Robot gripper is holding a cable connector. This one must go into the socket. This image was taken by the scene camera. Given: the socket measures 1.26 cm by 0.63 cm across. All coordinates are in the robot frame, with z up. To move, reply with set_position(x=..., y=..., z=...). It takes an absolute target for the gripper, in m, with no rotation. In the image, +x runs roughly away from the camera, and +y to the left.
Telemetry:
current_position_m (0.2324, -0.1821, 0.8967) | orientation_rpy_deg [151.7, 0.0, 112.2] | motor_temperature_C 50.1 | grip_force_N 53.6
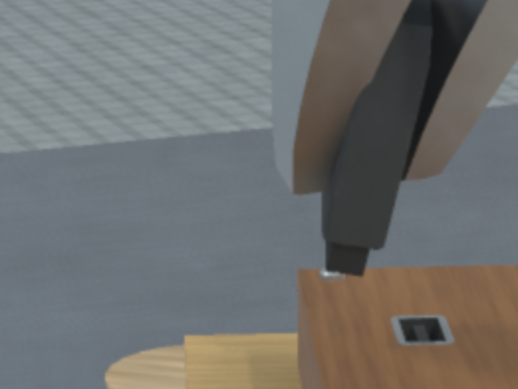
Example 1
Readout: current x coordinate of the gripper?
0.2324 m
